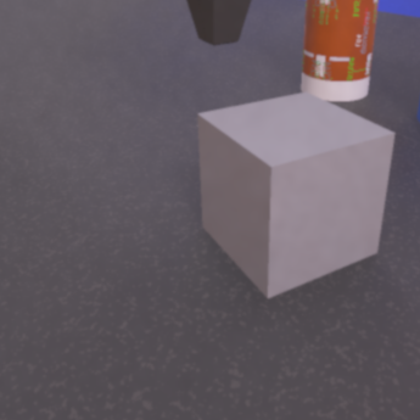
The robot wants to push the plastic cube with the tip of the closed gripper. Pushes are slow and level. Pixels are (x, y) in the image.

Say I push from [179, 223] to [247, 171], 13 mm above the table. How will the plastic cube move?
It slides, and turns clockwise by about 45° (seen from above).
